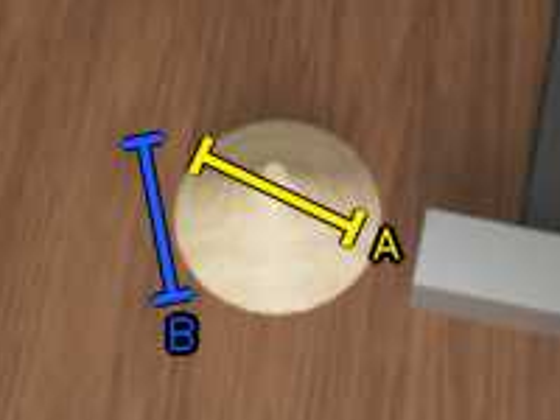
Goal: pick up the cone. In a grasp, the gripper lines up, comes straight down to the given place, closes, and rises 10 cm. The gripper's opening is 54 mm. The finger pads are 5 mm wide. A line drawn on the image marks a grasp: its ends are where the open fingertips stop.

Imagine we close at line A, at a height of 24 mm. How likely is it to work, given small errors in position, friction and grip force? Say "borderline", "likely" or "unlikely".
unlikely
